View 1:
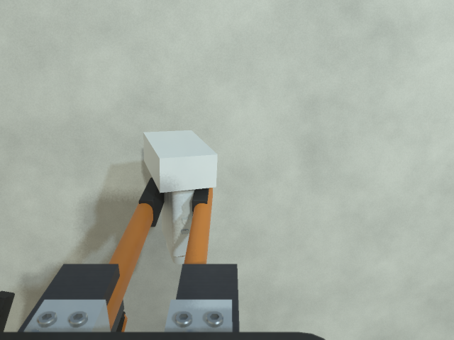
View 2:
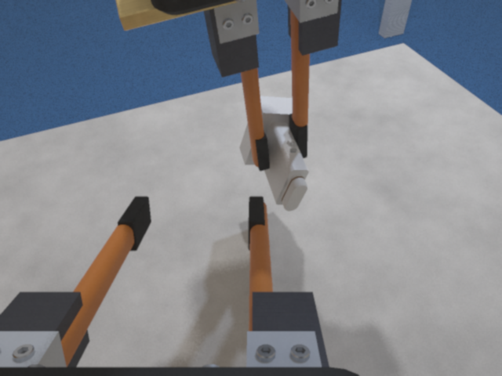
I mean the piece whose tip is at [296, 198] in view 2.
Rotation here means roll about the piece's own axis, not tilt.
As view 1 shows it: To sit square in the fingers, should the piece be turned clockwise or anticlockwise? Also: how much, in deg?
clockwise, 21°
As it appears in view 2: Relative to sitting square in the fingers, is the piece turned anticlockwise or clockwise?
clockwise
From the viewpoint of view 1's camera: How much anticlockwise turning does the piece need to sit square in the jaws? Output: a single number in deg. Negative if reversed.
-21
